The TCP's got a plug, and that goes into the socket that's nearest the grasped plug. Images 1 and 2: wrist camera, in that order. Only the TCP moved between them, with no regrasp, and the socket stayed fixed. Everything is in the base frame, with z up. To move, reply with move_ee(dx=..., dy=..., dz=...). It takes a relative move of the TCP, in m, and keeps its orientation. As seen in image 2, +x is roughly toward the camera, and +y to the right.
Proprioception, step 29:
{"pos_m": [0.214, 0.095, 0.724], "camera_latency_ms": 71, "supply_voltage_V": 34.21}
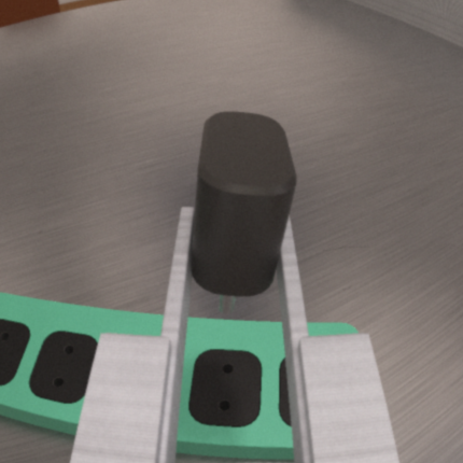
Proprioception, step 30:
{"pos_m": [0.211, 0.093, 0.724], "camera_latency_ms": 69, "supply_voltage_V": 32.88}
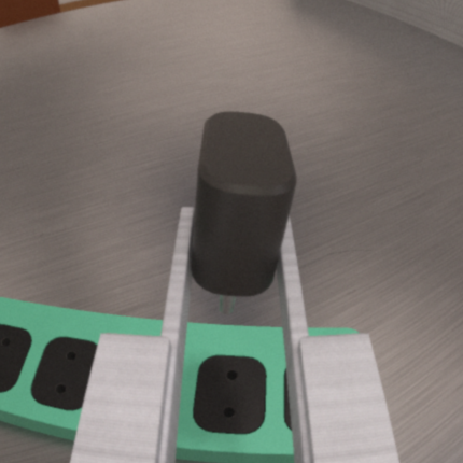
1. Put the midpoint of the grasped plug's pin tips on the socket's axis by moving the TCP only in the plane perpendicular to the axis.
move_ee(dx=0.005, dy=0.001, dz=0.000)
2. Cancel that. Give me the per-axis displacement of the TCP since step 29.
[-0.003, -0.002, 0.000]
